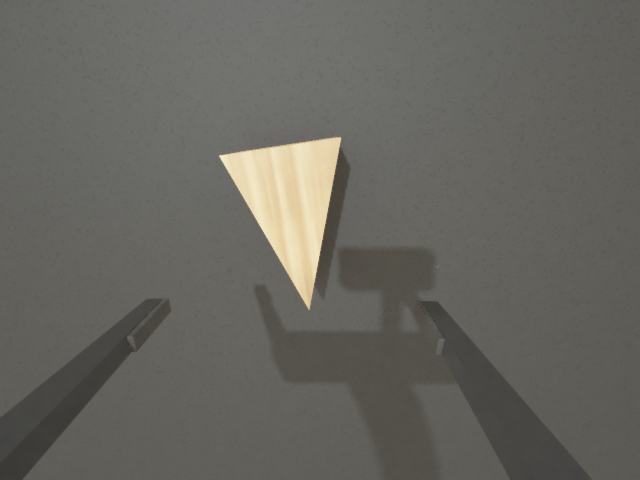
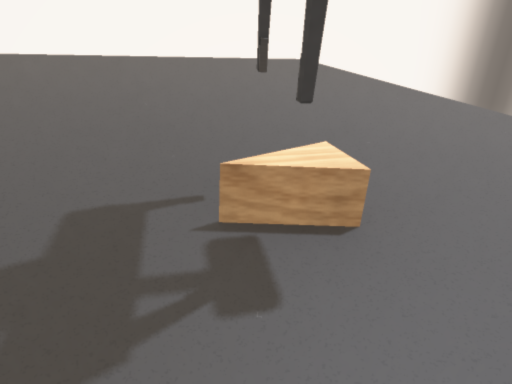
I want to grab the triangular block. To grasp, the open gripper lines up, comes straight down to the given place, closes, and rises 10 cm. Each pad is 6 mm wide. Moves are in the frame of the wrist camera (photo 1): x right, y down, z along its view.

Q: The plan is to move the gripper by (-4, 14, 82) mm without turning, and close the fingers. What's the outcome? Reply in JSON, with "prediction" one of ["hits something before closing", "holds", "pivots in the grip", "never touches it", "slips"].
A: {"prediction": "never touches it"}
